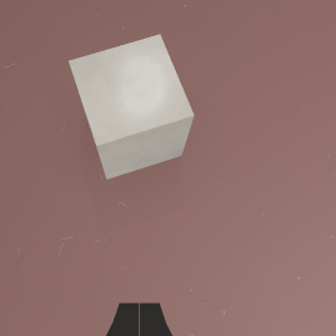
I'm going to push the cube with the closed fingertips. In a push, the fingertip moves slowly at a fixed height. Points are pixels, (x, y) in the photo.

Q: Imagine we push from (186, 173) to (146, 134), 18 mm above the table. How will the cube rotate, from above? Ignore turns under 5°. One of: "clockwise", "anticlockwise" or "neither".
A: neither
